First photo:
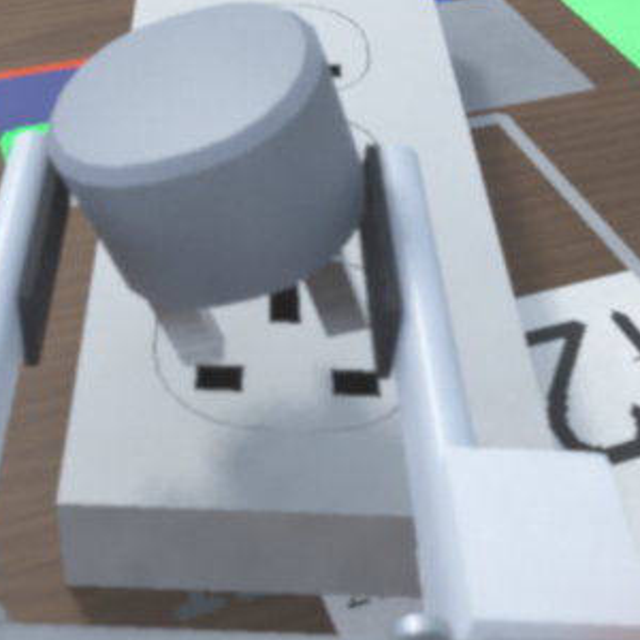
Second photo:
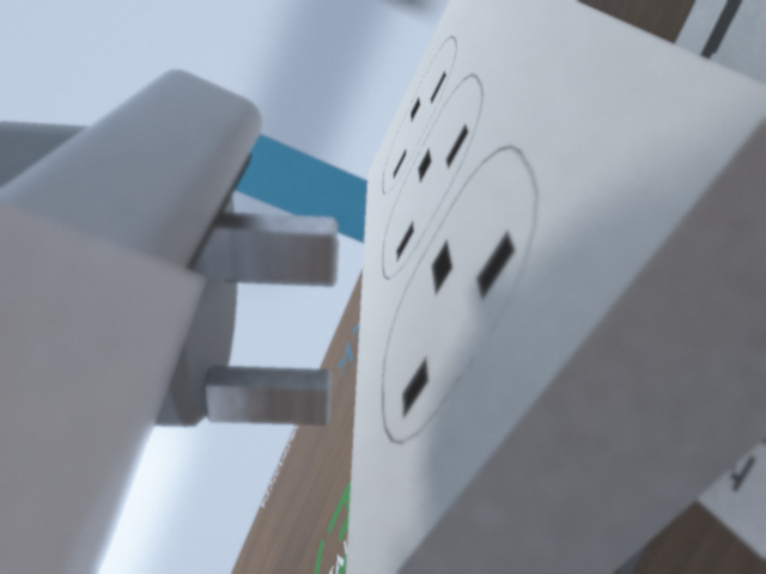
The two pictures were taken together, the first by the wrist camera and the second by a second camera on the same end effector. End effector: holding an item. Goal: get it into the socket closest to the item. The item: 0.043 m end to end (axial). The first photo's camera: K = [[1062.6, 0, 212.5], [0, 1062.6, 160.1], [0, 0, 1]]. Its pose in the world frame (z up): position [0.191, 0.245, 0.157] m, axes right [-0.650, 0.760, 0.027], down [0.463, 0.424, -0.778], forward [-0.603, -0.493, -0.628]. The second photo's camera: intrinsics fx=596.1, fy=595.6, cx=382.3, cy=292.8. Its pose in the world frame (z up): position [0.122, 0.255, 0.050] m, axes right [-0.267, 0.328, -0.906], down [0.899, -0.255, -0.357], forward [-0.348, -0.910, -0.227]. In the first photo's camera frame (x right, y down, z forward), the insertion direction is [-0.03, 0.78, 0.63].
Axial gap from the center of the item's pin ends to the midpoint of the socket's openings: 15.6 mm
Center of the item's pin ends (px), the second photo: (336, 288)
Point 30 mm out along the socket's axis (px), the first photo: (299, 200)
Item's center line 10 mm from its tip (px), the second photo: (261, 285)
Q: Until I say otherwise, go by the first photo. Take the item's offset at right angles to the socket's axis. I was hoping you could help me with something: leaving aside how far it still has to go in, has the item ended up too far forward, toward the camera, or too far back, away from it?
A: forward
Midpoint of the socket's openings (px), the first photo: (285, 335)
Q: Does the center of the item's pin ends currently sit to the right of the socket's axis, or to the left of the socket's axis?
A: Left
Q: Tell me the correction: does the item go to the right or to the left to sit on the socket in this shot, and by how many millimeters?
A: To the right, 2.5 millimeters
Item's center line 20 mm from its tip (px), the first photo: (233, 202)
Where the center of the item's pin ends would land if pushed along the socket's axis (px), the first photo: (268, 358)
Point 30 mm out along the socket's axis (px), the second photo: (249, 212)
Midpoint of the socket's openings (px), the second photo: (445, 292)
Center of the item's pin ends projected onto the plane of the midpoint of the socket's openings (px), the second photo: (438, 328)
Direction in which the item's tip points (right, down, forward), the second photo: [1.00, 0.04, 0.06]
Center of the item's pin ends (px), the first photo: (274, 292)
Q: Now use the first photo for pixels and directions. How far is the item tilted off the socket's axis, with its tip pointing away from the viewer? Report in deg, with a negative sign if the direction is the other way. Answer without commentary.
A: 4
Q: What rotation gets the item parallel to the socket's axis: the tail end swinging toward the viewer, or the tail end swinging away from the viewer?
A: Away
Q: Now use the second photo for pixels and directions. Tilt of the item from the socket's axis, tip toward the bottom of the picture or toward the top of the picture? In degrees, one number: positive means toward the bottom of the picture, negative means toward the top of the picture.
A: -19
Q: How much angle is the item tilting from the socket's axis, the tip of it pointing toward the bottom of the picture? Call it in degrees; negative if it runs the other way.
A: -19
